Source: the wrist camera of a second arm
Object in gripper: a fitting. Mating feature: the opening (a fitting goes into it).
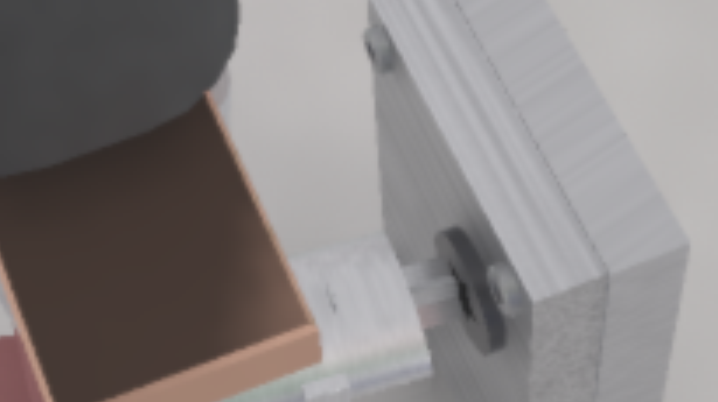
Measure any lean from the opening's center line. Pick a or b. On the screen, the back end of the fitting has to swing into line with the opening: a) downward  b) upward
a

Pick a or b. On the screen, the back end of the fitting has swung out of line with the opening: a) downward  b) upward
b

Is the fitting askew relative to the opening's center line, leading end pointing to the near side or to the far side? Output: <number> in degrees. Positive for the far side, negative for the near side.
-1

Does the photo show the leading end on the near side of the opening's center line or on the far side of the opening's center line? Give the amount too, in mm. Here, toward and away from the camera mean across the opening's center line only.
Hard to tell from this view: probably between 6.0 mm to the near side and 4.0 mm to the far side. A closer look or another angle would help.

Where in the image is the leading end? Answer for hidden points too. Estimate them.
(453, 288)

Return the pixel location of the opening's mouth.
(461, 293)

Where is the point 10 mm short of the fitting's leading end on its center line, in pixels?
(377, 309)

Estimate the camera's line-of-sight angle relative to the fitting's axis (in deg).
80

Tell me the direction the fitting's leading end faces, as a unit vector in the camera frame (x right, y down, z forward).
[0.96, -0.25, 0.13]

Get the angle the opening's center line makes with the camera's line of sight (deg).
79

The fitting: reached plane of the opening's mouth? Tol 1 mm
yes

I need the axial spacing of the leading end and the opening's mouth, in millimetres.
0.6

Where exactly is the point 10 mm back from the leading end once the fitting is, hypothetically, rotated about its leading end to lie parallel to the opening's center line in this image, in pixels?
(380, 317)

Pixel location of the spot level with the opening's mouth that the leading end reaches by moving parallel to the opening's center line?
(457, 287)
